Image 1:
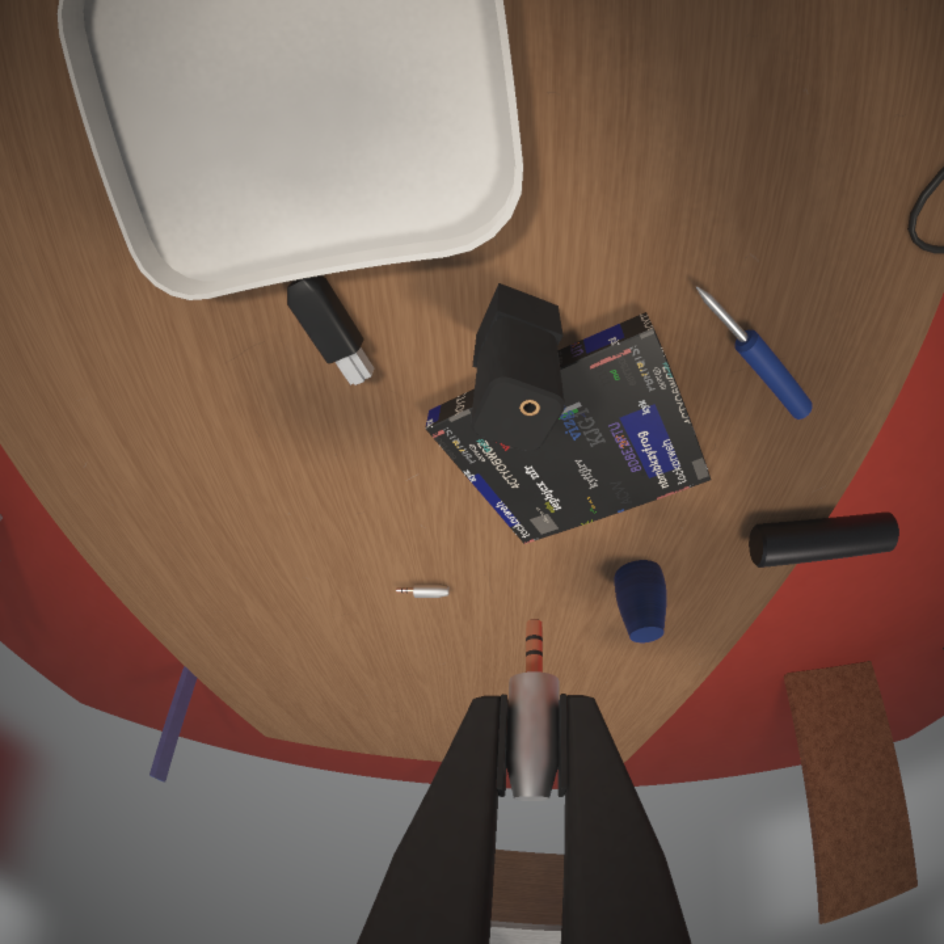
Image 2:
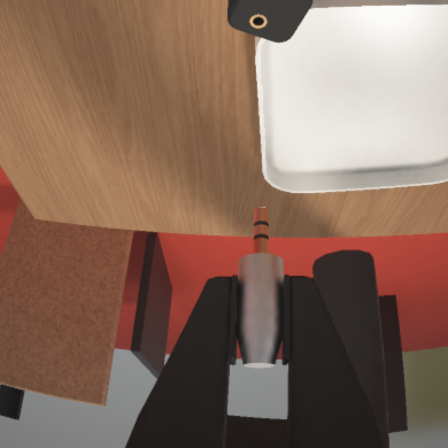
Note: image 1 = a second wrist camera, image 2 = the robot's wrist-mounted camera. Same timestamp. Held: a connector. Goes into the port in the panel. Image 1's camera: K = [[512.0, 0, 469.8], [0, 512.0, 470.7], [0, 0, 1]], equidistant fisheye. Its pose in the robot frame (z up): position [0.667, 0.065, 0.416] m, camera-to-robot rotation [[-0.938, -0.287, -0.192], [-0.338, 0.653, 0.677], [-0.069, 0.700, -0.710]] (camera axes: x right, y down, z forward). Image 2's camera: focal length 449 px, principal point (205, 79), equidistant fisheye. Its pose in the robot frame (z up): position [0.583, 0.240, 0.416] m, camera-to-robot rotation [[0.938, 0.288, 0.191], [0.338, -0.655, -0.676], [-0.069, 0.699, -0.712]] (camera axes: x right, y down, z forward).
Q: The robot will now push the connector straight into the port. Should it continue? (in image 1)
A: Yes. It's lined up and straight, so push it straight in.
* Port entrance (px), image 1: (529, 407)
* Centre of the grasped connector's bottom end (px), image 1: (534, 621)
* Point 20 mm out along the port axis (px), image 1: (531, 450)
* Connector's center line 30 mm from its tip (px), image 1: (532, 757)
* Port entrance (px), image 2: (258, 21)
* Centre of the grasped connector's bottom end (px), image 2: (261, 209)
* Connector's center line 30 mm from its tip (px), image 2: (260, 328)
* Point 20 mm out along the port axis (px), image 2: (259, 58)
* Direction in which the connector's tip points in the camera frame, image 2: [0.07, -0.69, 0.72]
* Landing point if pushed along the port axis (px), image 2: (257, 21)
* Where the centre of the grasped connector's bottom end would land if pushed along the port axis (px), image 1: (530, 407)
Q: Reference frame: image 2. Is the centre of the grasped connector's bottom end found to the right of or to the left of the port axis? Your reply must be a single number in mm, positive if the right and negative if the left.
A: -0.2
